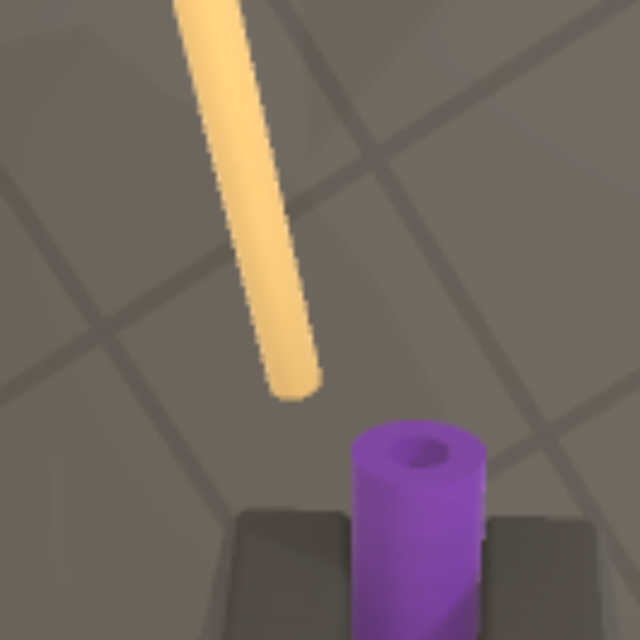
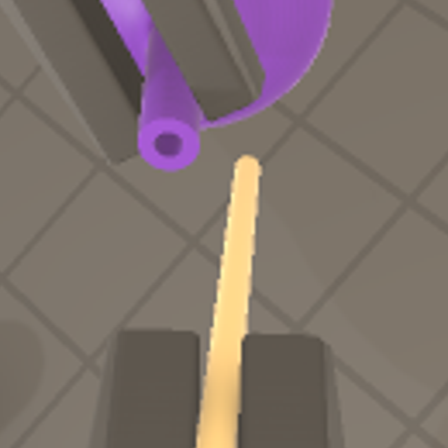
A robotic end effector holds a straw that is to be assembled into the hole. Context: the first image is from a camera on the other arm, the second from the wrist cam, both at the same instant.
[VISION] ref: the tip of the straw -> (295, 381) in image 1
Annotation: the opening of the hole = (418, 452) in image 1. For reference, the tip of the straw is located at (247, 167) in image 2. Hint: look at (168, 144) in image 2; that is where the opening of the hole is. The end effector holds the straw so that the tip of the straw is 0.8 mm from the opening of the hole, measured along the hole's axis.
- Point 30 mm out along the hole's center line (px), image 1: (429, 50)
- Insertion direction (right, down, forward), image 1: [-0.04, 0.82, 0.57]
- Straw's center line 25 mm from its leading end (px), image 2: (242, 215)
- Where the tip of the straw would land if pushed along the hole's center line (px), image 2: (247, 164)
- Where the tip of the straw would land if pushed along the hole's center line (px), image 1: (295, 390)

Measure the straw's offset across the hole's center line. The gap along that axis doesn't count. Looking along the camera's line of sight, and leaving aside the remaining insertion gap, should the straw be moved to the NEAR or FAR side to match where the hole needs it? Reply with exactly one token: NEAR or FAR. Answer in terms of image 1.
NEAR

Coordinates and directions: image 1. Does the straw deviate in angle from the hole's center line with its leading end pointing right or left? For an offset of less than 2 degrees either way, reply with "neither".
Right

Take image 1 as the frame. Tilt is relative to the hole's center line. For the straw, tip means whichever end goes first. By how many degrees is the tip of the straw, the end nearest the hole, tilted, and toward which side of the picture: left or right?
8° to the right

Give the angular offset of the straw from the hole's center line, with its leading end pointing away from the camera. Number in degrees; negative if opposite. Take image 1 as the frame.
+18

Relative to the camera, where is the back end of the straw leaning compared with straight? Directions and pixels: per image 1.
Toward the camera
